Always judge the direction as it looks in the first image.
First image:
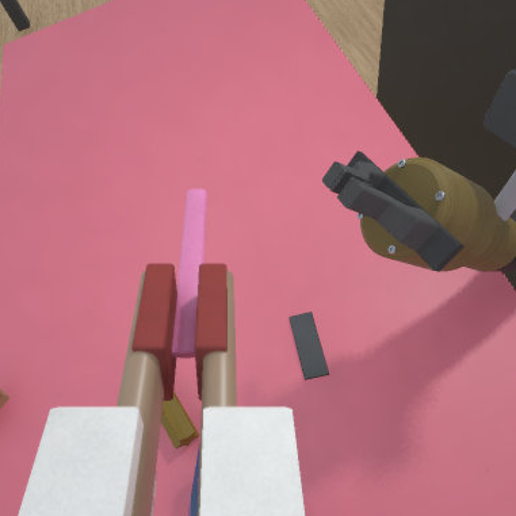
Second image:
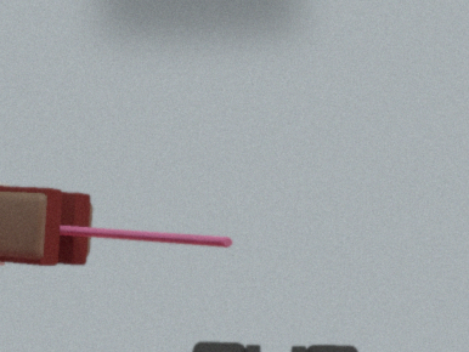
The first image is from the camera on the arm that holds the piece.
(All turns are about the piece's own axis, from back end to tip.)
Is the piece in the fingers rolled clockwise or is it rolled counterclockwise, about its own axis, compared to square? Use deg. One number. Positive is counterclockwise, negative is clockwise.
0

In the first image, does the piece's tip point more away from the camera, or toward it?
Away

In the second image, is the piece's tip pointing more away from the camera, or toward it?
Toward
